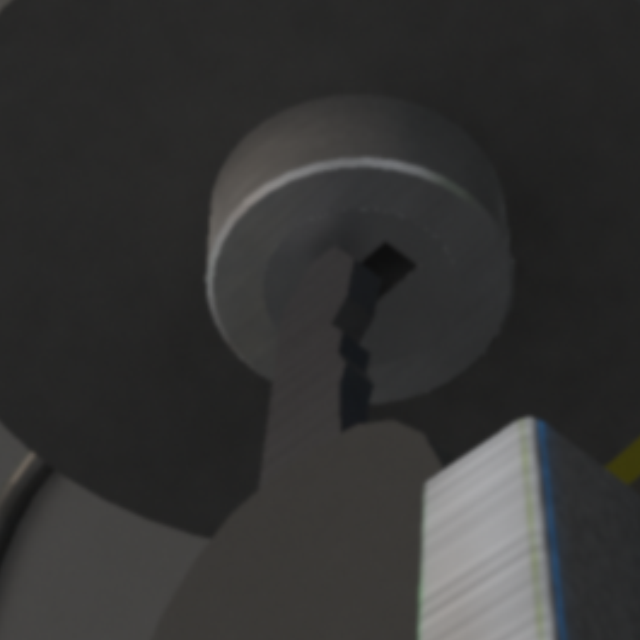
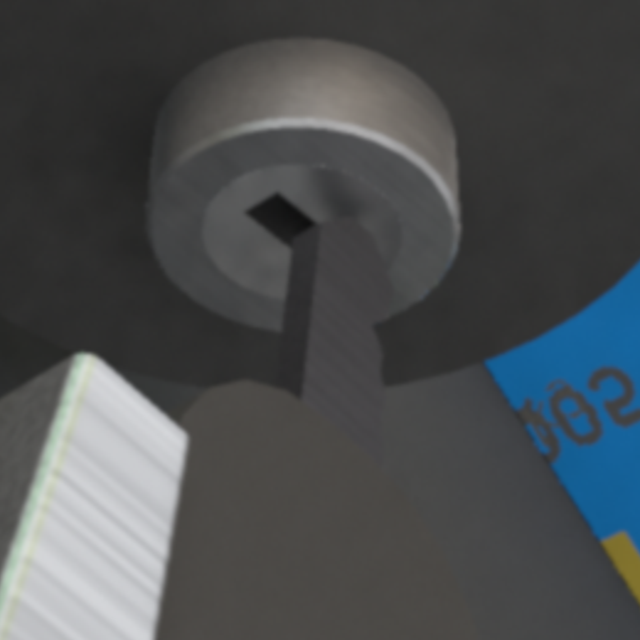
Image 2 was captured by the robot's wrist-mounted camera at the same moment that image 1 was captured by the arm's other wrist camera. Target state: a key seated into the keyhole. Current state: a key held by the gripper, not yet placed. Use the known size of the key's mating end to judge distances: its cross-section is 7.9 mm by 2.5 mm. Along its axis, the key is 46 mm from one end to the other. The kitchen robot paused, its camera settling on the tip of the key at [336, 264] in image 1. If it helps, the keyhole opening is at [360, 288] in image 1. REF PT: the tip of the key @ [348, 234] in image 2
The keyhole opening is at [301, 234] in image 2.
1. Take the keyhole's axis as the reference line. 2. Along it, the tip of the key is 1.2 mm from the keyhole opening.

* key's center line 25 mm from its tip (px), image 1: [306, 563]
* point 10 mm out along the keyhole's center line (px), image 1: [364, 388]
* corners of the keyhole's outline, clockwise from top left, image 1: [302, 312], [385, 240], [418, 265], [336, 336]
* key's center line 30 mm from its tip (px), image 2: [313, 613]
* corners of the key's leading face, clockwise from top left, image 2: [323, 232], [351, 215], [374, 237], [346, 253]
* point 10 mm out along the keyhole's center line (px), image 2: [298, 352]
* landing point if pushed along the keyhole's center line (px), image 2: [348, 221]
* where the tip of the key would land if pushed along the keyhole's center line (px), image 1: [336, 253]

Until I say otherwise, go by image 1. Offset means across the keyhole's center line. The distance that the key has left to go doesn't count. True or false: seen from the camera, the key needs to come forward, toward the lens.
False

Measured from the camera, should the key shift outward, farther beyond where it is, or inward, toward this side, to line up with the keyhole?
Outward

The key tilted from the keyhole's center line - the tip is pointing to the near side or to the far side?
near side

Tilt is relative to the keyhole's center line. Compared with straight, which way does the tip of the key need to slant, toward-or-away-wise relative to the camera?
Away from the camera

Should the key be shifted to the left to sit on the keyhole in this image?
No

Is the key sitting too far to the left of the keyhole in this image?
Yes

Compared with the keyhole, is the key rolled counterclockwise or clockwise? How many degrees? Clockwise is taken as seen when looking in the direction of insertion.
0 deg

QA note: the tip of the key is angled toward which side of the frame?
Right

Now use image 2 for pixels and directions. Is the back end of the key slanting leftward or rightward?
It slants leftward.

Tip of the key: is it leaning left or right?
Right.

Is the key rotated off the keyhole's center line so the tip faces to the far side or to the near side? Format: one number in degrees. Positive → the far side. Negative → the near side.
5

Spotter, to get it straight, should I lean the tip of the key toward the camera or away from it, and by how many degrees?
Toward the camera, 5°
